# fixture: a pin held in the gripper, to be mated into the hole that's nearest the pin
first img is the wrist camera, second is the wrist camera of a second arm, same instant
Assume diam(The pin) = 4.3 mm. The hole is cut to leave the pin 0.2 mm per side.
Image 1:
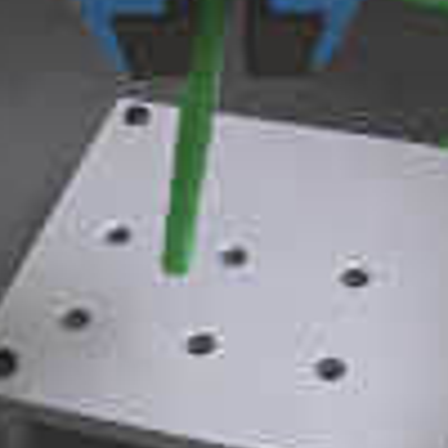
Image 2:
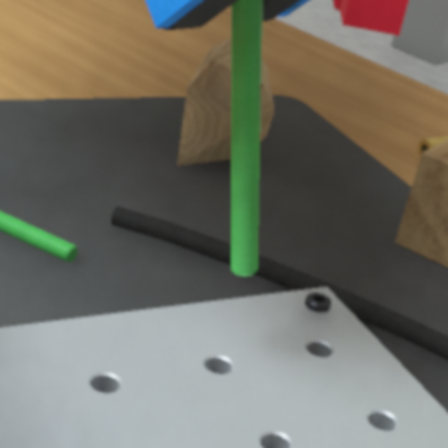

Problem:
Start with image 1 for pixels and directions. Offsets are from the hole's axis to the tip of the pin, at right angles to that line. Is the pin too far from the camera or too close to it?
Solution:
Too close to the camera, by 1.2 mm.
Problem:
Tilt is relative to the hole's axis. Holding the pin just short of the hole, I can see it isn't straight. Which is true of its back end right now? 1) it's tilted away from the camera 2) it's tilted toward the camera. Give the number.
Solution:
2
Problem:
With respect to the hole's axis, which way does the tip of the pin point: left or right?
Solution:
left
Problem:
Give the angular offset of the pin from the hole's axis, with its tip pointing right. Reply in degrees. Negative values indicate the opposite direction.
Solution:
-7
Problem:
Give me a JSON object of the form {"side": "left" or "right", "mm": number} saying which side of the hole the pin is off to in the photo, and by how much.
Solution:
{"side": "left", "mm": 3.0}
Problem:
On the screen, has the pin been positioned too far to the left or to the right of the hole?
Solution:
It has been positioned too far to the left.
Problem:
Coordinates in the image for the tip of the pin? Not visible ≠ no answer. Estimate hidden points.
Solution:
[175, 266]
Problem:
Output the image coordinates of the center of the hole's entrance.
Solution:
[199, 342]
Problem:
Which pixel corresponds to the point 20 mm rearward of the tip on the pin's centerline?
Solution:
[189, 166]
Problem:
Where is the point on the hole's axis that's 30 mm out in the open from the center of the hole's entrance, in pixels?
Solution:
[194, 189]
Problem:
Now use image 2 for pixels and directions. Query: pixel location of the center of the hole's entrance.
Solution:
[218, 364]
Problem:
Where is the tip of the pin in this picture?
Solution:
[244, 270]
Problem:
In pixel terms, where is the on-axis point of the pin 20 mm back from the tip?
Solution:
[245, 154]
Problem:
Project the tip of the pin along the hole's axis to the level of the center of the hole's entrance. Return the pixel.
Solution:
[226, 355]
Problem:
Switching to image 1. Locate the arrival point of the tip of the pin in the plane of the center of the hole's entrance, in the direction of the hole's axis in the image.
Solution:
[179, 349]
